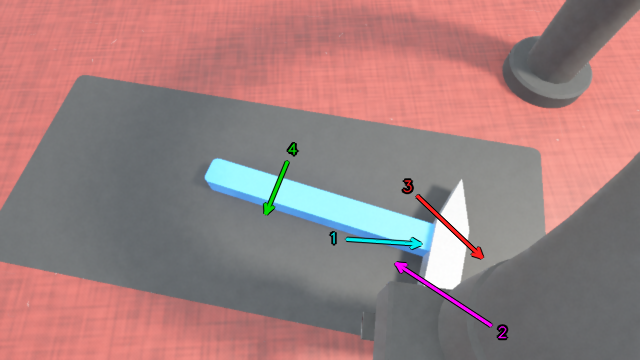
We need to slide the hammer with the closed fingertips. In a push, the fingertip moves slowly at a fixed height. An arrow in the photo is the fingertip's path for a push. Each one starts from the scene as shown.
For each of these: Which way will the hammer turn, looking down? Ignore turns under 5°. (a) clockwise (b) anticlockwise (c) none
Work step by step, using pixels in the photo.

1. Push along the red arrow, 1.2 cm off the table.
Center of mass: [428, 243]
Path: [417, 196] to [481, 256]
Looking along the push, its line passes 2.7 cm left of the center of mass.
Pushing on the left turns it clockwise.
Answer: a

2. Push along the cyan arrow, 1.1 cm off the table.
Center of mass: [428, 243]
Path: [347, 239] to [419, 244]
Looking along the push, its line passes 0.1 cm right of the center of mass.
The fingertip meets that side 75° from head-on, so it slides along it, and the force ends up left of the center of mass.
That turns it clockwise.
Answer: a

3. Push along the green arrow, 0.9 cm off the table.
Center of mass: [428, 243]
Path: [287, 162] to [266, 213]
Looking along the push, its line passes 15.0 cm right of the center of mass.
Pushing on the right turns it counterclockwise.
Answer: b
